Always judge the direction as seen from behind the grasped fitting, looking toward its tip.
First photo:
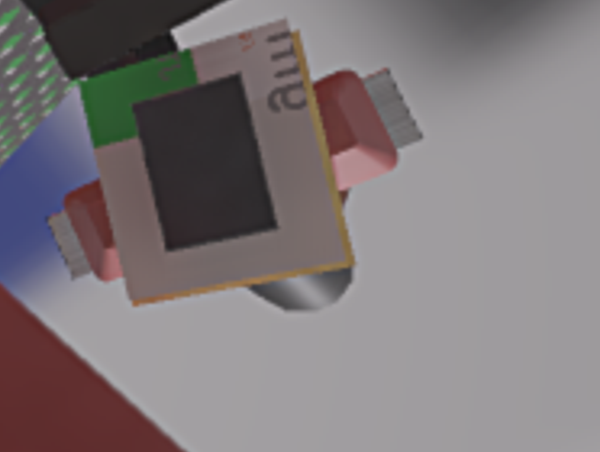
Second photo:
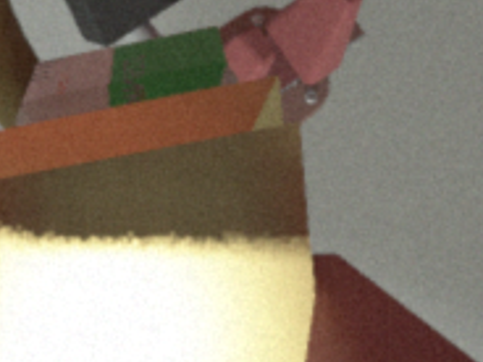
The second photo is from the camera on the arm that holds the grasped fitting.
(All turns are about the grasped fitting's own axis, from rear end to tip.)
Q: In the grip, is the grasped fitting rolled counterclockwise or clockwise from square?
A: Counterclockwise
